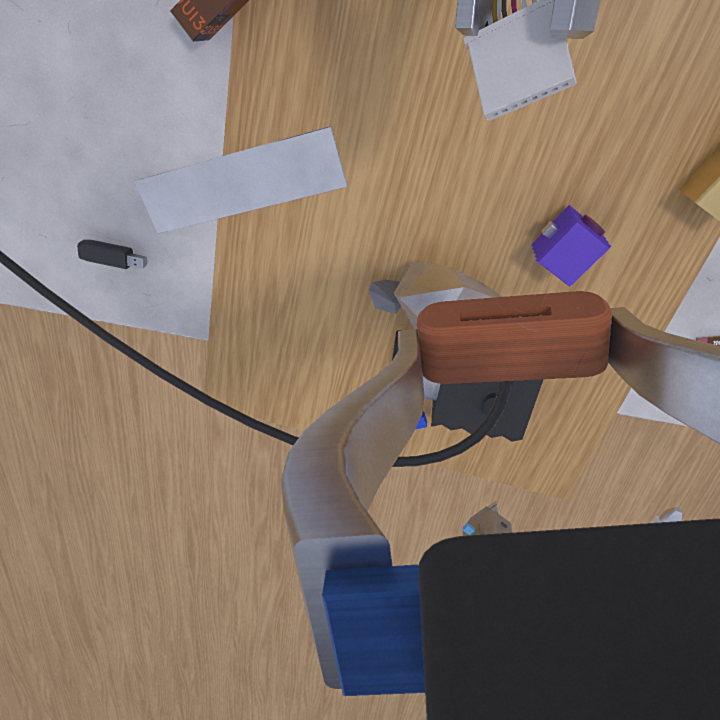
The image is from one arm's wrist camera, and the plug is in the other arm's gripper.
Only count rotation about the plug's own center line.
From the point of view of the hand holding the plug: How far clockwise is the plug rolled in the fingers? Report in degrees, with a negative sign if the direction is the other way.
-11
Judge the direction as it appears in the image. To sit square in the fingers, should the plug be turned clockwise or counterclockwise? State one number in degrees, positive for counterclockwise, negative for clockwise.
+11
